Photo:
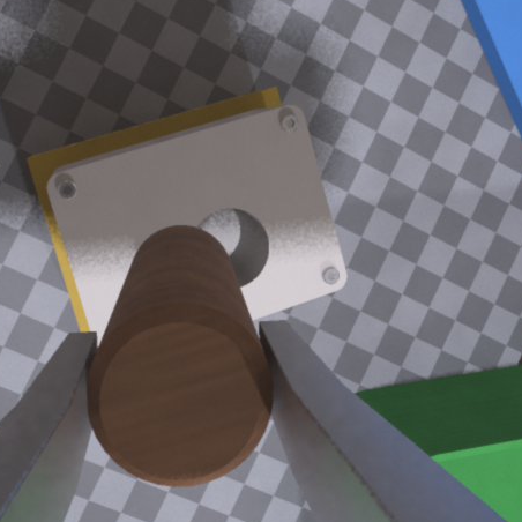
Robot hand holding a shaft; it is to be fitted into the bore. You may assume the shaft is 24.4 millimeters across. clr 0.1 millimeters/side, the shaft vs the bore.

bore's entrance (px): x=230, y=248
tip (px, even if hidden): x=181, y=274
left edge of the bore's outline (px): x=190, y=250
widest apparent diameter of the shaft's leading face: 84 px
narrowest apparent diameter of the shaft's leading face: 83 px
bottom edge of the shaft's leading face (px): x=181, y=315
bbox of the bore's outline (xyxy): [190, 208, 269, 289]
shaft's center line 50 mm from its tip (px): x=180, y=340
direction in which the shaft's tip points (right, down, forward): [-0.03, -0.04, 1.00]
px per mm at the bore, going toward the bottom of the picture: 3.3
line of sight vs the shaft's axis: 12 deg
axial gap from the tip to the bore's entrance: 3.66 cm
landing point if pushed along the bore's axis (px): x=162, y=247
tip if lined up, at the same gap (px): x=264, y=274

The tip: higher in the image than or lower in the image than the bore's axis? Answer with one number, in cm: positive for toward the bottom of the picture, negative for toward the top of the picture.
-0.10

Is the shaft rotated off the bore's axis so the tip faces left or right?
right

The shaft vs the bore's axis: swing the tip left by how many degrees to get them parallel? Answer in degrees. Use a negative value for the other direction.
+9

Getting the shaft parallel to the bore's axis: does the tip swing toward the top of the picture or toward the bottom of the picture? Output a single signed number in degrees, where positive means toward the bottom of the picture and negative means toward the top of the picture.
0
